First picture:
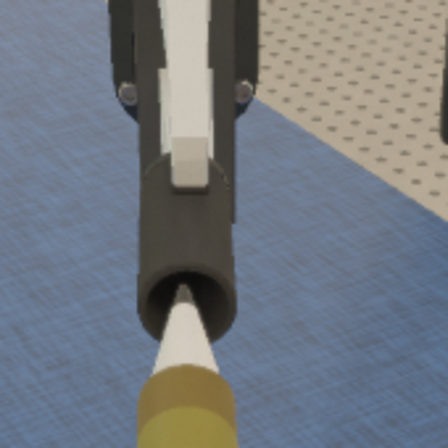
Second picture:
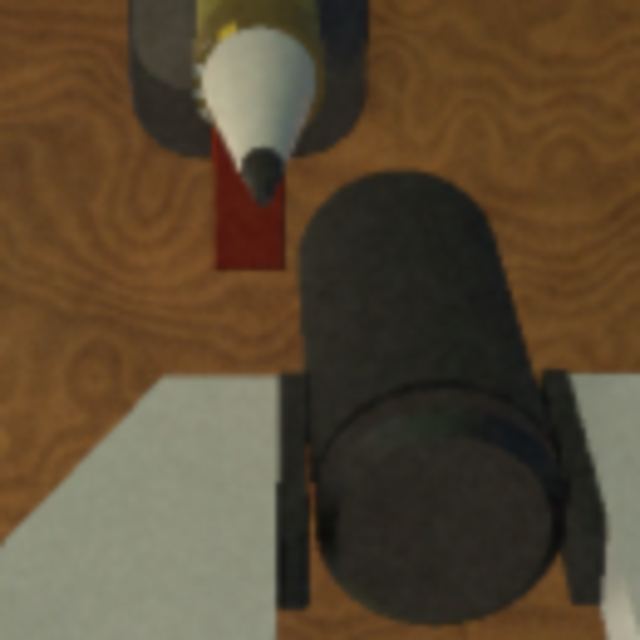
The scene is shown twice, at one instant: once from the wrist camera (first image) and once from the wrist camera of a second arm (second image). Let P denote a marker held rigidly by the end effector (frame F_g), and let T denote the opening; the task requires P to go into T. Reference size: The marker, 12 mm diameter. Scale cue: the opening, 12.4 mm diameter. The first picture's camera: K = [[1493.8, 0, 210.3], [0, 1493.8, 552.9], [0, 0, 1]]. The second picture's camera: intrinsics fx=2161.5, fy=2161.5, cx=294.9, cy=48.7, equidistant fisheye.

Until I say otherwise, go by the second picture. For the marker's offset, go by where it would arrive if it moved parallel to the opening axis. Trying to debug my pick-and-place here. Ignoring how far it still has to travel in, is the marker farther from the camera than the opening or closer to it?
Closer
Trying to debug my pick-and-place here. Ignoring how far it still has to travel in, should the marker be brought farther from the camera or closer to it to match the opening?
Farther
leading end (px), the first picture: (183, 288)
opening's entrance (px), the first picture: (187, 308)
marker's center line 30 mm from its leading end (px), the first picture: (186, 412)
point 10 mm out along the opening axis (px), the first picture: (188, 344)
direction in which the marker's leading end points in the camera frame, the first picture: [-0.03, -0.64, 0.77]
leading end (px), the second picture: (263, 199)
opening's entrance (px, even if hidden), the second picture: (397, 261)
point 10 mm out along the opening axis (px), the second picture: (388, 209)
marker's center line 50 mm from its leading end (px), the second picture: (257, 12)
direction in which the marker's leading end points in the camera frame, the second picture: [0.03, 0.31, -0.95]
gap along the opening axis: 11.1 mm
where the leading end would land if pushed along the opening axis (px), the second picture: (265, 256)
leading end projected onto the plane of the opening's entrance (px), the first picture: (182, 248)
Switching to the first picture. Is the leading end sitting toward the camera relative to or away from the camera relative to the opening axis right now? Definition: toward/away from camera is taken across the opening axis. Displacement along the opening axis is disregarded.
toward
